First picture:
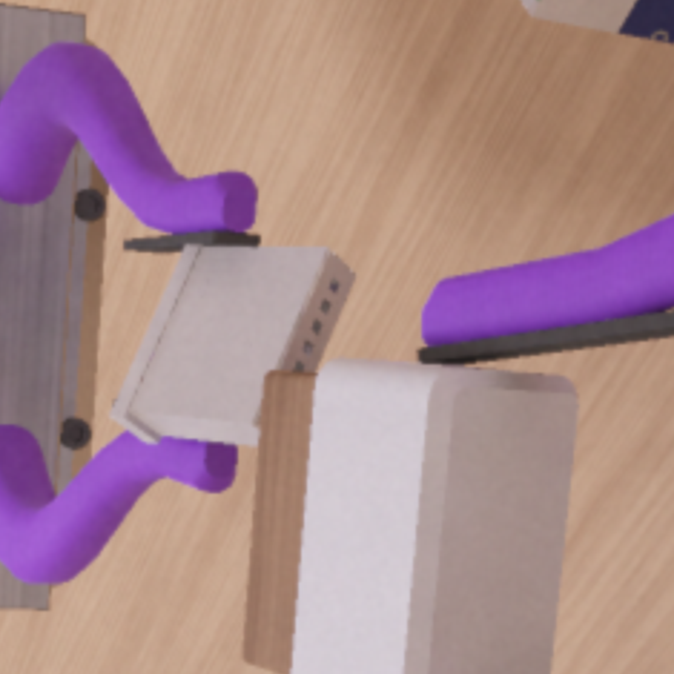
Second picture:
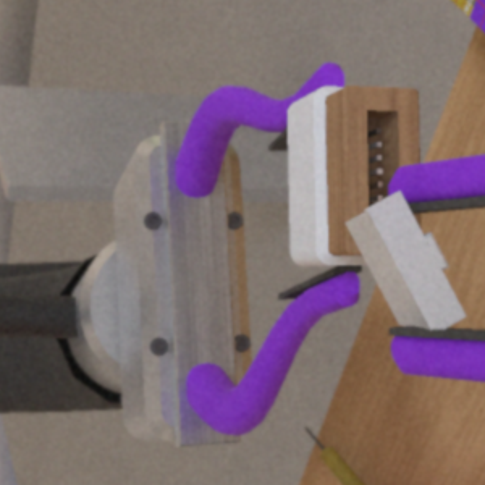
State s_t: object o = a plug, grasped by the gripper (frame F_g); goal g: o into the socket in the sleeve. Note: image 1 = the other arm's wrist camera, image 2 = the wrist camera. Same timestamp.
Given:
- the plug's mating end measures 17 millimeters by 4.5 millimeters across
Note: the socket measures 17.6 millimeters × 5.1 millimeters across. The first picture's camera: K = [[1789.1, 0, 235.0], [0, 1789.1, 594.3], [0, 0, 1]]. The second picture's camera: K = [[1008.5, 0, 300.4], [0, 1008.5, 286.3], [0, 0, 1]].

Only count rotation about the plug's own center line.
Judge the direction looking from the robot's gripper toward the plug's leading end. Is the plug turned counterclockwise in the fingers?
Yes
